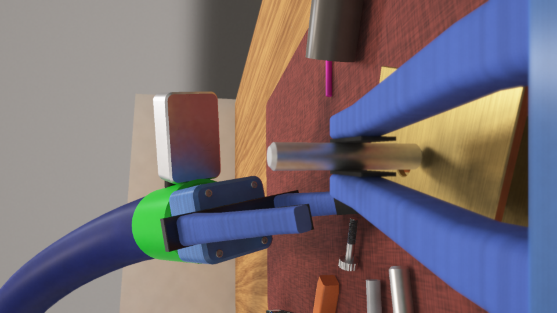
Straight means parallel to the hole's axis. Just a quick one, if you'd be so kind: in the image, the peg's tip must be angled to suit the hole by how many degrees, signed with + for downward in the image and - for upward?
+2°
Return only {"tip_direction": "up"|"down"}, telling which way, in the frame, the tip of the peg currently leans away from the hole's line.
{"tip_direction": "up"}
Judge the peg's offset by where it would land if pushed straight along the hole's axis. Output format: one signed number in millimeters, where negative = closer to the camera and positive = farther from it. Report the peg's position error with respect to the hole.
-13
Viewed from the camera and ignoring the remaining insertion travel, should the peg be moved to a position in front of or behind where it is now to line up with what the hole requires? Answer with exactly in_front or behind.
behind
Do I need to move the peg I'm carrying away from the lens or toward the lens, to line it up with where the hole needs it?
I need to move it away from the lens.
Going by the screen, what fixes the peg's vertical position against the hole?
Bring it lower
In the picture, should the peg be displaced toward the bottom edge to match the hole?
Yes
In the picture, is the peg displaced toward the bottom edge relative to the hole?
No
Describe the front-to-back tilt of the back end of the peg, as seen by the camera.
Leaning toward the camera
